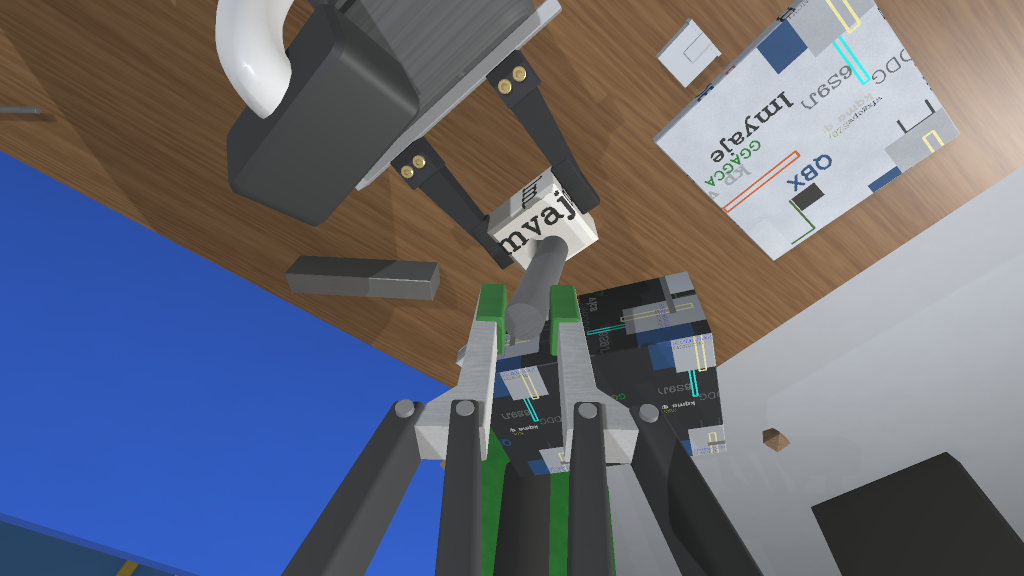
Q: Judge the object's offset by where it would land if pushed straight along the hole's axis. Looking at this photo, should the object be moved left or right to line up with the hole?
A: It should be moved left.

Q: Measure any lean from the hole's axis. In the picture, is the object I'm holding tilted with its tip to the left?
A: No

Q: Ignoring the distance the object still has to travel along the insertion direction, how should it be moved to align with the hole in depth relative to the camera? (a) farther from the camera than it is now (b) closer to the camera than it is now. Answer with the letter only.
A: a

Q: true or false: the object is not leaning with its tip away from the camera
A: false

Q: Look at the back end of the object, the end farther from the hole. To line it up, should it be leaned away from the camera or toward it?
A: Away

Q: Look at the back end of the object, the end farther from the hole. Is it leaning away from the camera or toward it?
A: Toward it
